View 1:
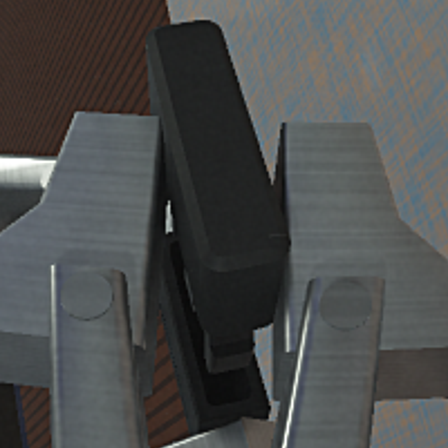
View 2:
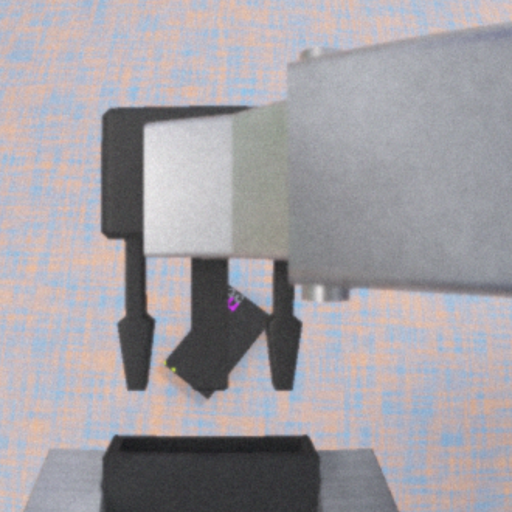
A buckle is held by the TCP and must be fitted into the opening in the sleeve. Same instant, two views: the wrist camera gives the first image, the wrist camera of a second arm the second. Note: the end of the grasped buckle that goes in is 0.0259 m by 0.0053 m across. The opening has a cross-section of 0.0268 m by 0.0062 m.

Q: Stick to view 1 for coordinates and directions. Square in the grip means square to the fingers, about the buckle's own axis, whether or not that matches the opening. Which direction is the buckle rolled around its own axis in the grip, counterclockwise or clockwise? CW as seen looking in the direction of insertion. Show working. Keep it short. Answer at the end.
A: Across its tip, its midline runs from (189, 295) to (228, 288)
Square in the fingers, that would run from (188, 291) to (228, 292)
So it's rolled about 15° counterclockwise
Answer: counterclockwise
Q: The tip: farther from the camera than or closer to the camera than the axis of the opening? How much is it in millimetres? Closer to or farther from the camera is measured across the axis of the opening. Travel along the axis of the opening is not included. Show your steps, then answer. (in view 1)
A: View 1: tip at (208, 292), opening at (208, 317)
View 2: tip at (210, 387), opening at (211, 445)
Let g be the gap along the axis, d the offset away from view 1's camera, and s the offset to the right in view 1
s ≈ 0.0 mm
In view 1 it looks 3.5 mm out along the axis: 0.38 g + 0.93 d = 3.5
In view 2 it looks 8.4 mm out along the axis: 0.94 g + 0.08 d + 0.32 s = 8.4
Solving: g = 8.9 mm, d = 0.1 mm
Answer: 0.1 mm farther
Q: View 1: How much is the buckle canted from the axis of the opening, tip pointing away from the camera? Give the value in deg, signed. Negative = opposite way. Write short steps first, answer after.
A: If it were straight, the buckle would be seen about 24° from end-on
It's seen about 24° from end-on
Its tail end leans 24 - 24 = 0°
Answer: 0
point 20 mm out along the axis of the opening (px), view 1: (209, 257)
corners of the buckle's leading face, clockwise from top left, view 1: (170, 223), (208, 216), (250, 365), (209, 374)
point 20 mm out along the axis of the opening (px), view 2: (211, 310)
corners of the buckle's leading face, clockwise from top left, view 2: (131, 382), (288, 382), (293, 390), (126, 391)
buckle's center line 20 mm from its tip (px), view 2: (209, 246)
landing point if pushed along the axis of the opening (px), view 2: (210, 445)
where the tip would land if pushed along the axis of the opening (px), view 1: (208, 316)
